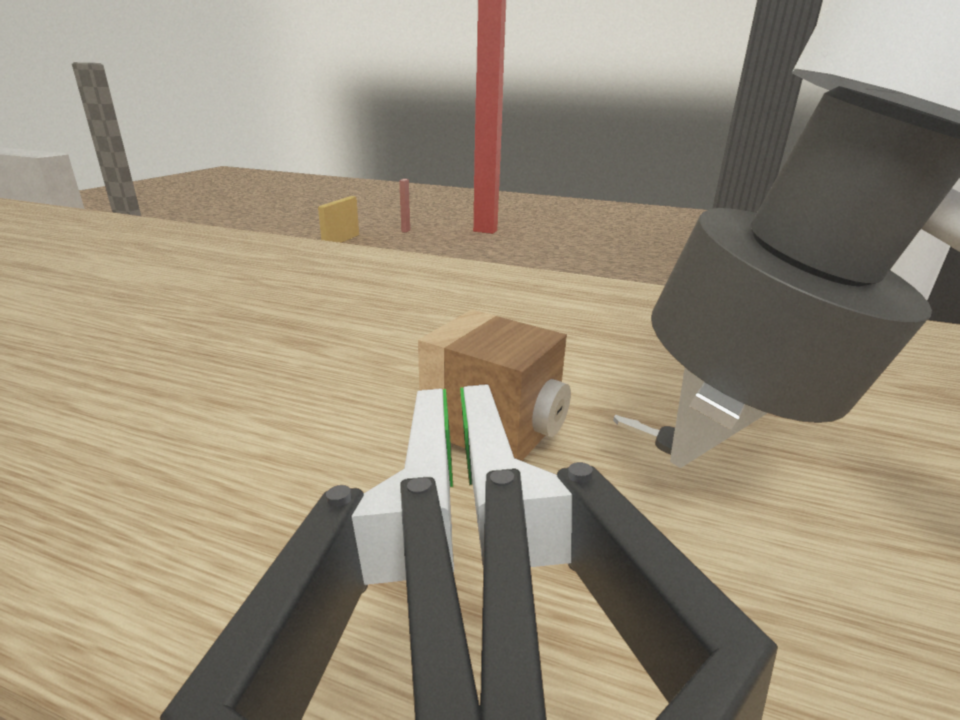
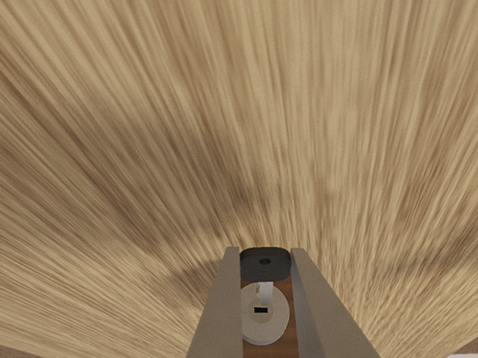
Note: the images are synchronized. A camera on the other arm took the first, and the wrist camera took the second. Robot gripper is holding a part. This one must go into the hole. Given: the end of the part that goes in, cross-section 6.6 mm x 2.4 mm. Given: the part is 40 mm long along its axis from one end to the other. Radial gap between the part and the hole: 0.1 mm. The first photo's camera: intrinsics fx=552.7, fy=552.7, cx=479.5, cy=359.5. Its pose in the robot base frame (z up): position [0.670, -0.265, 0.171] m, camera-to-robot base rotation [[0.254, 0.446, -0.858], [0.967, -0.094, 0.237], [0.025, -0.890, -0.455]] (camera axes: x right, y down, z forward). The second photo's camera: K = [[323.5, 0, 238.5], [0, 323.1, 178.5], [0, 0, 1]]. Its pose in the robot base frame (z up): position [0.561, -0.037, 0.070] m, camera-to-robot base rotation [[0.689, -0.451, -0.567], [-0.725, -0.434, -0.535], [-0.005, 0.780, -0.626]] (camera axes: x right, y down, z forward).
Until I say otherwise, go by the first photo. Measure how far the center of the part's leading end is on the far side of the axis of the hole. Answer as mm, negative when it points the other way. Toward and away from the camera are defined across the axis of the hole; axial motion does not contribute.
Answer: -2.4
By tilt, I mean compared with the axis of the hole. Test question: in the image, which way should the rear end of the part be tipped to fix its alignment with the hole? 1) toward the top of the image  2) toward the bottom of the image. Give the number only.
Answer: 1
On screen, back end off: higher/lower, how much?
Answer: Lower, 3.9°
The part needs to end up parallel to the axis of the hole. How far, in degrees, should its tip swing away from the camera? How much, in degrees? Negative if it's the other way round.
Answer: 5.7
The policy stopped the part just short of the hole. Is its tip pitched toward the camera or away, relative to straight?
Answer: Its tip is pitched toward the camera.
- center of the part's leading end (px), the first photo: (614, 417)
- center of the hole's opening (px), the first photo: (559, 410)
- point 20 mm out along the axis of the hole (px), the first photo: (596, 422)
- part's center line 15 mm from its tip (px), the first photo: (644, 429)
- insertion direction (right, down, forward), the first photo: [-0.85, -0.26, 0.46]
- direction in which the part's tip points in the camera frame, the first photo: [-0.86, -0.34, 0.37]
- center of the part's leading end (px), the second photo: (263, 303)
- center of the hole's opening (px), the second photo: (260, 310)
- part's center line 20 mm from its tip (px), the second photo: (264, 279)
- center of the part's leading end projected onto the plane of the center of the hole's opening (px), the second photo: (259, 321)
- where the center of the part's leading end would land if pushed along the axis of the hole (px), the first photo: (561, 400)
